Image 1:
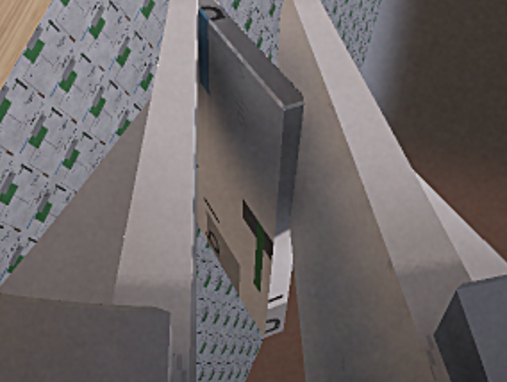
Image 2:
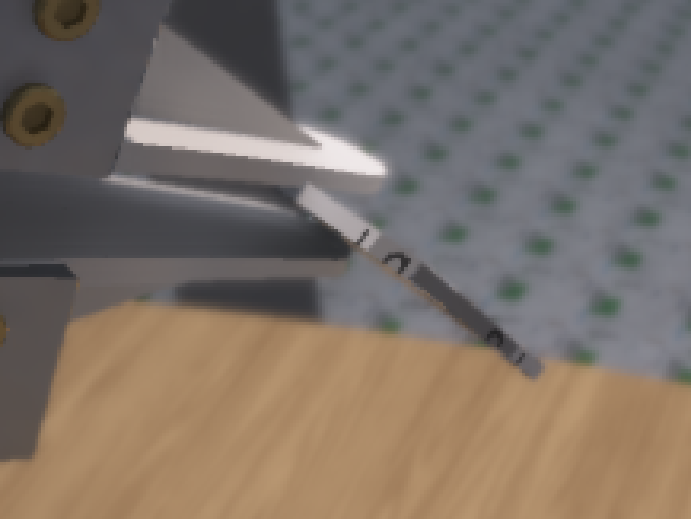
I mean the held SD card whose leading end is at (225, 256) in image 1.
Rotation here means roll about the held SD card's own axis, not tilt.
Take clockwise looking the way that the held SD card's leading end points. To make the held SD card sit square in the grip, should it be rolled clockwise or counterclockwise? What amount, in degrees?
clockwise, 22°
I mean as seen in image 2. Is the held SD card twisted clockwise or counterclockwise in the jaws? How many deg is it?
clockwise, 22°
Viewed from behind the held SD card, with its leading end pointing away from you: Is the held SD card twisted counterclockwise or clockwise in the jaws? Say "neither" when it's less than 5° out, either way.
counterclockwise
